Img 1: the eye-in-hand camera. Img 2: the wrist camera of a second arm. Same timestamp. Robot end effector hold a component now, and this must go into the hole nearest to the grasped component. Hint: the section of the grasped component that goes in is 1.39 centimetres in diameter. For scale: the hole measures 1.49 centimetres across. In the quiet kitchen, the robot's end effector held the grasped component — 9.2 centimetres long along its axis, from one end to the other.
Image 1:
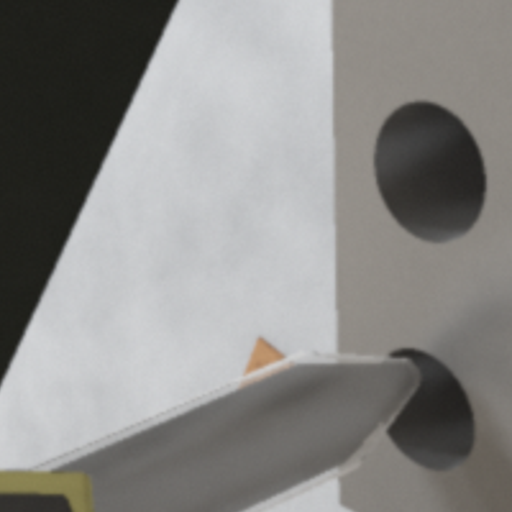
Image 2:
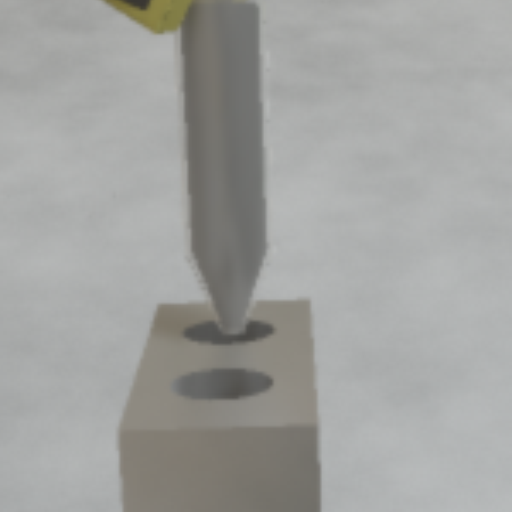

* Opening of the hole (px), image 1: (422, 410)
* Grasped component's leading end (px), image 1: (409, 373)
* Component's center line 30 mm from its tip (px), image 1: (193, 470)
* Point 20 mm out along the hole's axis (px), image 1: (285, 474)
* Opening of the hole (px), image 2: (228, 331)
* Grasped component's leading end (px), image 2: (232, 331)
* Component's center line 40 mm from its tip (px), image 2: (221, 76)
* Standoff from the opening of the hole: 1.3 mm
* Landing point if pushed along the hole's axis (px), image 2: (233, 339)
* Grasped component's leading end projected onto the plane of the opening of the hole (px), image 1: (417, 369)
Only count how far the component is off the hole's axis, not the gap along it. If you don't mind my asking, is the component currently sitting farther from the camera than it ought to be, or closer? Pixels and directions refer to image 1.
closer
